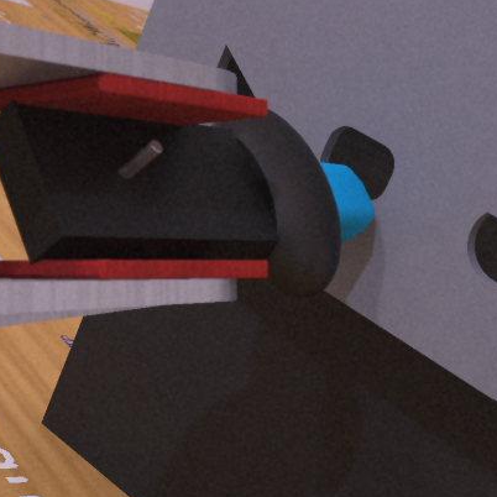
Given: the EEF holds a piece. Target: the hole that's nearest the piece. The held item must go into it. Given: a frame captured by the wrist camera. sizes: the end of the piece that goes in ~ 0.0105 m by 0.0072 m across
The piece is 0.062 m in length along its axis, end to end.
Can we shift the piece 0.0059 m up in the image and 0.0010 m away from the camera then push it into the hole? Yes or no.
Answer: No. Tilt the piece's back end 2° down in the image and 6° toward the camera, pivoting on its tip. Turn it 32° counterclockwise, as seen from its back end. Then make that move, and guide it straight in.
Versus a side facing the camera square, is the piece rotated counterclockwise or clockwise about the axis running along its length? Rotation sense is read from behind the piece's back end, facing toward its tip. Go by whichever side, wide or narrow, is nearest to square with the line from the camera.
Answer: Counterclockwise
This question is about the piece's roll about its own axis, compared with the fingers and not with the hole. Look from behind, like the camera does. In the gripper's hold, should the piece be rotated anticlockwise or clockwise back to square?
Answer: It should be rotated clockwise by 29 degrees.
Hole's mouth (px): [356, 163]
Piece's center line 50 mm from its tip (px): [104, 186]
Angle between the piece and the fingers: 0°
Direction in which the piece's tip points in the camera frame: [0.64, 0.00, 0.77]
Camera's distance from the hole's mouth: 17.4 cm
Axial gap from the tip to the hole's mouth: 0.0016 m
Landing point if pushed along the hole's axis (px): [361, 203]
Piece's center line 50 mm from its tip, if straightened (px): [138, 206]
